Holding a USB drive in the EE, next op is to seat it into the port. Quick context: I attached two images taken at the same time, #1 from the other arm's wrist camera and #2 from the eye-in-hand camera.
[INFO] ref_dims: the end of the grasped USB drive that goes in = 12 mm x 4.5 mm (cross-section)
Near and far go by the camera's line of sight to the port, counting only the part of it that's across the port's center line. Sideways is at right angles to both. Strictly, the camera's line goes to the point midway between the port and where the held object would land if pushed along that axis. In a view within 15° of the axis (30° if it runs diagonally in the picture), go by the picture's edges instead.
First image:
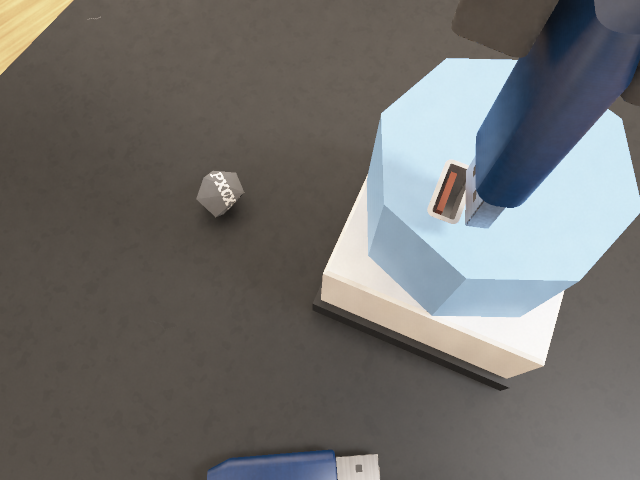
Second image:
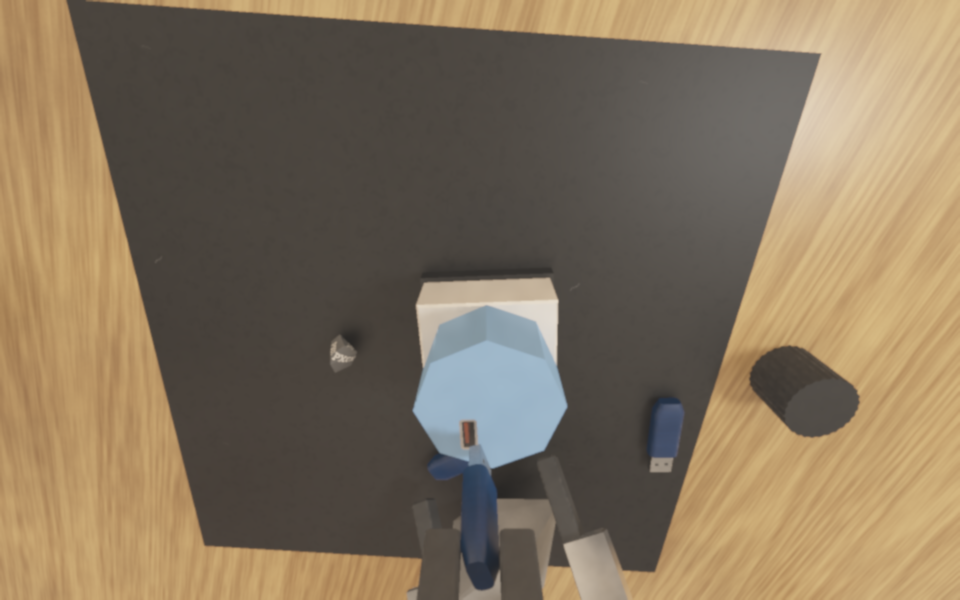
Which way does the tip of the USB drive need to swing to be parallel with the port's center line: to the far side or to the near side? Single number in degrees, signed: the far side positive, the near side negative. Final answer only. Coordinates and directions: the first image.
+2.3
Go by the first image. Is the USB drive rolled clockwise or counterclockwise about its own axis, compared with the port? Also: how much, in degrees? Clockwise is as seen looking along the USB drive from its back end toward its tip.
16.1° counterclockwise
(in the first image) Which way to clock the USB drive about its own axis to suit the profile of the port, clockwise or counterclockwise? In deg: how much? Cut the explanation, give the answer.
16.1° clockwise
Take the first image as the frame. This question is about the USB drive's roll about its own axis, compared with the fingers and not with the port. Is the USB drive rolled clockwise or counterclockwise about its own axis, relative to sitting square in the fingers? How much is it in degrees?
18.7° counterclockwise
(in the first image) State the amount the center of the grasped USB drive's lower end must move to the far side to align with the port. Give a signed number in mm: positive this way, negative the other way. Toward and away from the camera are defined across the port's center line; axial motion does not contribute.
+4
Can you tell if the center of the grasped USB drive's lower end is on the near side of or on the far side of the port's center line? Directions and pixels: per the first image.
near side
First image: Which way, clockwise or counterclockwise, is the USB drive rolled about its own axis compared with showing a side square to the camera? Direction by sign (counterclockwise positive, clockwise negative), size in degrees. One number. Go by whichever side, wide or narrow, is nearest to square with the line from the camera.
+29.3
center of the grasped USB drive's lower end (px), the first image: (476, 199)
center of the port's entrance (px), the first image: (452, 191)
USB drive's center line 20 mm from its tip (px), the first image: (519, 139)
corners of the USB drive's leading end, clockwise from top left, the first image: (465, 170), (488, 173), (488, 229), (464, 226)
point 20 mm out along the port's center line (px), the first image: (481, 138)
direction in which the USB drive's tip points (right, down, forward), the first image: [-0.04, 0.39, 0.92]
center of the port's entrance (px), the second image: (468, 434)
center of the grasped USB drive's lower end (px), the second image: (480, 457)
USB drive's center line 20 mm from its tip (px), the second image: (480, 499)
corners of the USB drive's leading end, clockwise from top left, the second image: (469, 446), (480, 443), (490, 468), (479, 471)
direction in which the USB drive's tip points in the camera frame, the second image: [0.00, -0.36, 0.93]
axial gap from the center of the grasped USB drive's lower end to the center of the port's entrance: 8 mm
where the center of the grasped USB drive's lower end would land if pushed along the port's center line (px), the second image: (480, 443)
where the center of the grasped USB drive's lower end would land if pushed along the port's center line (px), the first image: (465, 216)
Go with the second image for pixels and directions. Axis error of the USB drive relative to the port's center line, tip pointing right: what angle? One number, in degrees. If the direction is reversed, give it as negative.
-0.8
